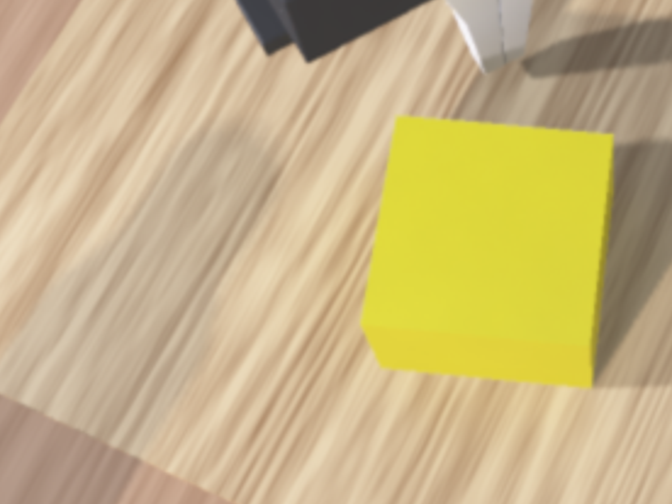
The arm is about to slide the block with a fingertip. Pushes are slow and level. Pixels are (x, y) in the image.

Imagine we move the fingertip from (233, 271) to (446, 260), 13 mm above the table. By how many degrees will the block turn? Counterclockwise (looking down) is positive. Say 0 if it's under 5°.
0
